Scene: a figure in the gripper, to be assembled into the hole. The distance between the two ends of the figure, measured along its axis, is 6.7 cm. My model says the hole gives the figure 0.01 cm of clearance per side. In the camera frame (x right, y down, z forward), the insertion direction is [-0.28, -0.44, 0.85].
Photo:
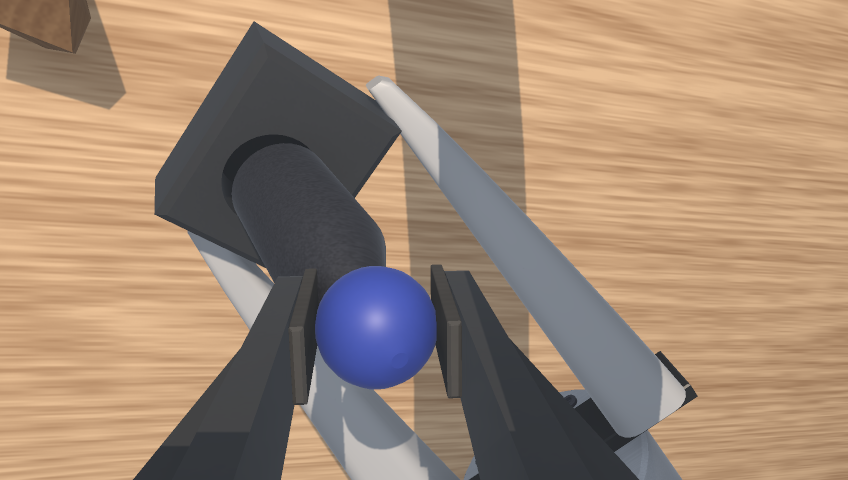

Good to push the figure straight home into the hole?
No. Swing the figure's rear end 8° left, pivoting on its leading end. Shift the figure 1.2 mm left and 1.5 mm closer to the camera. Then guide it straight in.
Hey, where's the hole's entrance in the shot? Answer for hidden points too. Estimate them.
(272,182)
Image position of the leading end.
(281,189)
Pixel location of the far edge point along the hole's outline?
(286,224)
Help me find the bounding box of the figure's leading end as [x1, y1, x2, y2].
[234, 144, 326, 232]
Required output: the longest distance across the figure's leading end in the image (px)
95
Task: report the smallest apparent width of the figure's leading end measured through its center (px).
85
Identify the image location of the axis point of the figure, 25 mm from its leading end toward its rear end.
(315,239)
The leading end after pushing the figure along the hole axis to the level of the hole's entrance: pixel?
(280,186)
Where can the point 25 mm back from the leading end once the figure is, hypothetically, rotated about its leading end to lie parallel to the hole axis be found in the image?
(297,241)
